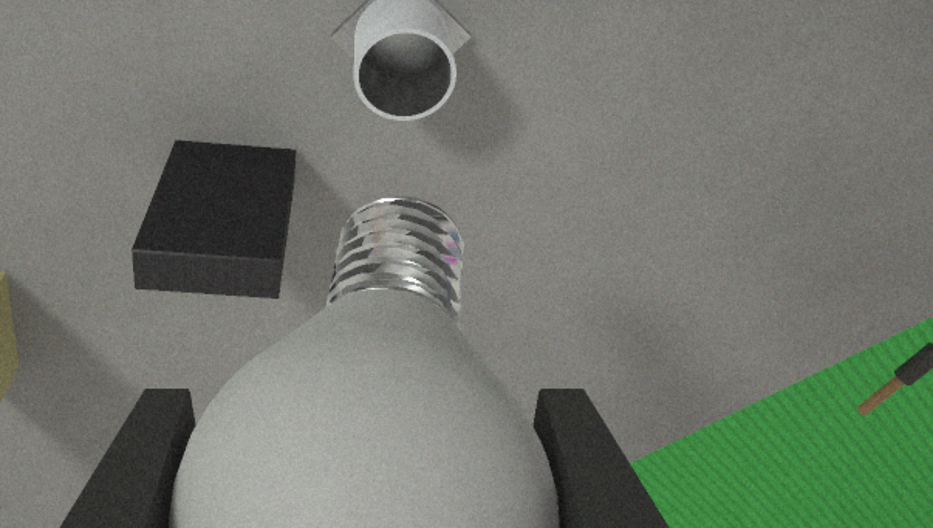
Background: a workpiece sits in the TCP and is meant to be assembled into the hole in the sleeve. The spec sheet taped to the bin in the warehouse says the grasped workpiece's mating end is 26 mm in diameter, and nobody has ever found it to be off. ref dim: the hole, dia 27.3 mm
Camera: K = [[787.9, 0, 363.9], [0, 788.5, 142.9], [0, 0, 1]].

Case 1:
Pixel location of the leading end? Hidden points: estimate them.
x=402, y=238

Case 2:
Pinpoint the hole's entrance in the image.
x=404, y=76

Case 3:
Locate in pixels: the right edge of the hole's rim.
x=451, y=71

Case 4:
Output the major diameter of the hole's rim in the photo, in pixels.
93

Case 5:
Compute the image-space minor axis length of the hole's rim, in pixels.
83

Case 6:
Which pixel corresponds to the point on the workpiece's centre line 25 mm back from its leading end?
x=389, y=333

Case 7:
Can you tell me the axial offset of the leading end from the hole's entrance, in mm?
77.7

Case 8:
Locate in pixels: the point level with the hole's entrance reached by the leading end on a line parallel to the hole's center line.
x=391, y=74

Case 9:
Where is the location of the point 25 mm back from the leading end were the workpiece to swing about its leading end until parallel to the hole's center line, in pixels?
x=408, y=323

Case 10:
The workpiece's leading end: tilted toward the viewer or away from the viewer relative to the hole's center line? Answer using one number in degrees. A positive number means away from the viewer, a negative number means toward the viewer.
-6

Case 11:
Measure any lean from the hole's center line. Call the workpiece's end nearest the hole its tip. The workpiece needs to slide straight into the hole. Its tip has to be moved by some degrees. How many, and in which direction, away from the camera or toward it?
6 degrees, away from the camera.

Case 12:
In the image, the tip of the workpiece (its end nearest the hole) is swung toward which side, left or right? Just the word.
right

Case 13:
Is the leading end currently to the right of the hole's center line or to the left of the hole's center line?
Left

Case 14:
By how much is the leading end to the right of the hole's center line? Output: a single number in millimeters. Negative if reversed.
-3.9

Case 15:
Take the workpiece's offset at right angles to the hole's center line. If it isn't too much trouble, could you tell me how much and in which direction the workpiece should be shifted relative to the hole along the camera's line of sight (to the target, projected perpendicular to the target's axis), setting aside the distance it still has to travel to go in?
1.0 mm away from the camera

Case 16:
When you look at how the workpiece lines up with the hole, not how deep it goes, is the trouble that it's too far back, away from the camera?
No
